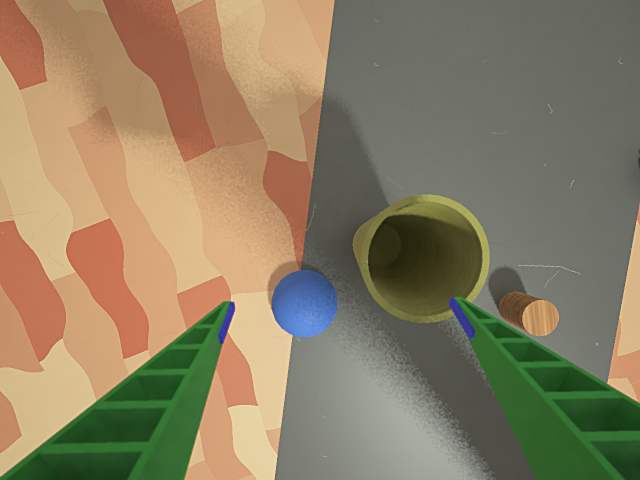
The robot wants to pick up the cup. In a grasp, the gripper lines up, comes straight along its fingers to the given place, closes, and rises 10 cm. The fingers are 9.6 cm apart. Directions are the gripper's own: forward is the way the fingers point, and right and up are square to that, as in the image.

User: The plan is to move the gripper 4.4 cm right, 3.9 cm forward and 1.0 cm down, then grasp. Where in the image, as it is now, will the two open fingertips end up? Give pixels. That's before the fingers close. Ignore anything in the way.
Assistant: (329, 272) and (493, 269)

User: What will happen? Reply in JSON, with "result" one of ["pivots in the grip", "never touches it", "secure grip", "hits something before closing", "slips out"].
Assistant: {"result": "secure grip"}
